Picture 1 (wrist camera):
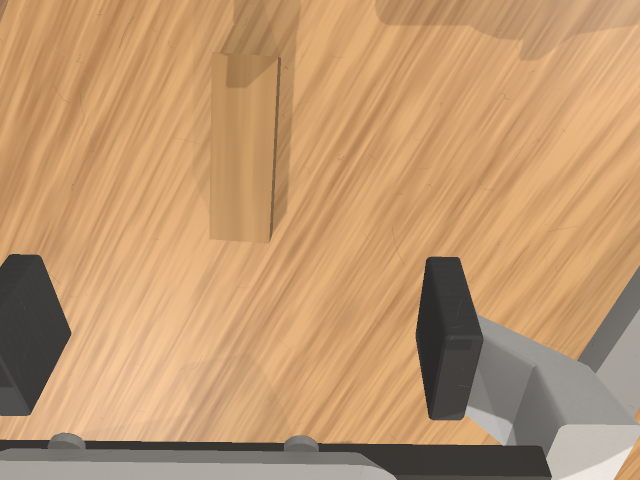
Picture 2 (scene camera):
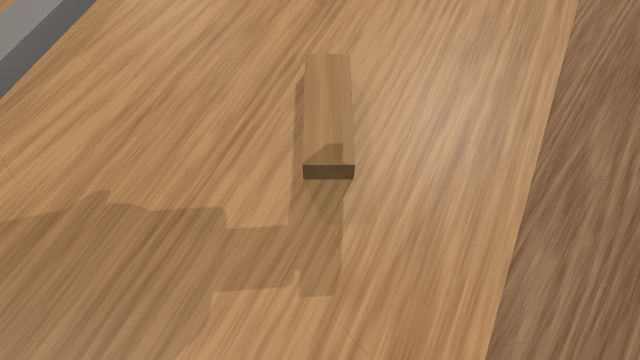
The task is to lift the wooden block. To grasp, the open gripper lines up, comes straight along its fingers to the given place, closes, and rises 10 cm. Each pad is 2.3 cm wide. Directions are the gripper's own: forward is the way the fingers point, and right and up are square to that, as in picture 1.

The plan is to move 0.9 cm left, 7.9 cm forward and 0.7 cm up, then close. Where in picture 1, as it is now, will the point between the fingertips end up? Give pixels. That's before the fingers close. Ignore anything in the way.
(239, 121)

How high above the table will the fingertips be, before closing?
1.9 cm

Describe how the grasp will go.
The fingers miss it, and close on air.

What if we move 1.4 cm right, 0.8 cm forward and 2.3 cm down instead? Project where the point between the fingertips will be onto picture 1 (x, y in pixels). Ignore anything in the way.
(304, 341)

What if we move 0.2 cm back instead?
(236, 304)
